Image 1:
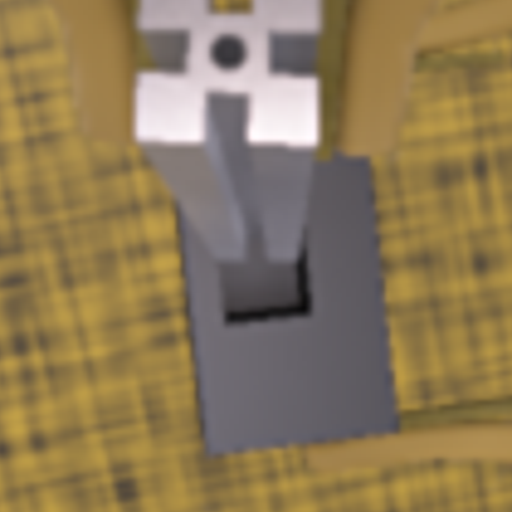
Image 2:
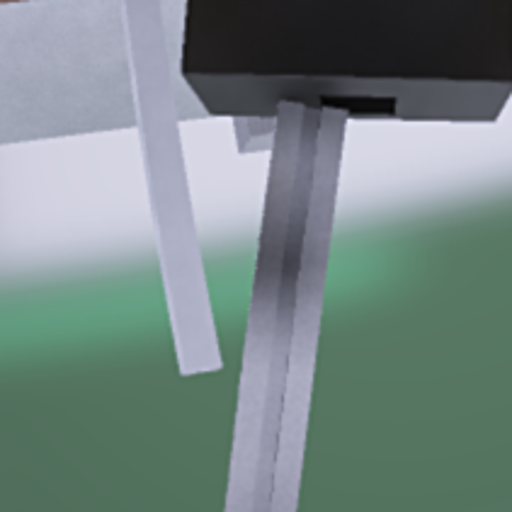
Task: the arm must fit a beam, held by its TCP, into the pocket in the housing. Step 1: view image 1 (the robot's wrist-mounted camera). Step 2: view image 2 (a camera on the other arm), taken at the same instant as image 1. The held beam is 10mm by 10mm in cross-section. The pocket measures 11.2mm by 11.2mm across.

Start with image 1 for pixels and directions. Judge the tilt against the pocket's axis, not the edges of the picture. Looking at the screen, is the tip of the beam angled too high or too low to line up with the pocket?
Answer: Too low

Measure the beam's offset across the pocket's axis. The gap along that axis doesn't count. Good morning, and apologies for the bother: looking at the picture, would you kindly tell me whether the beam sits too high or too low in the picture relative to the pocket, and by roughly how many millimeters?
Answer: Too high, by 7 mm

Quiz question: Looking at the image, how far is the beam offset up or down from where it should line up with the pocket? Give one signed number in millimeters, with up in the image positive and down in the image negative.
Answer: +7 mm

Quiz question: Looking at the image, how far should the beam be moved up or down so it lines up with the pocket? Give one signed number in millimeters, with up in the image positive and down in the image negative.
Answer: -7 mm

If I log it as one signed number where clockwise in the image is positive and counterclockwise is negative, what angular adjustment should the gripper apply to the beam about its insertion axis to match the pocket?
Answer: -8°

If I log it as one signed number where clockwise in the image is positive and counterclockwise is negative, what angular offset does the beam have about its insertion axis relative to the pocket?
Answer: 8°

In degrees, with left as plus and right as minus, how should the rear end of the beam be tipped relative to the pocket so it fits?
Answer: -4°

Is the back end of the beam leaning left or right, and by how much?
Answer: Left, 4°
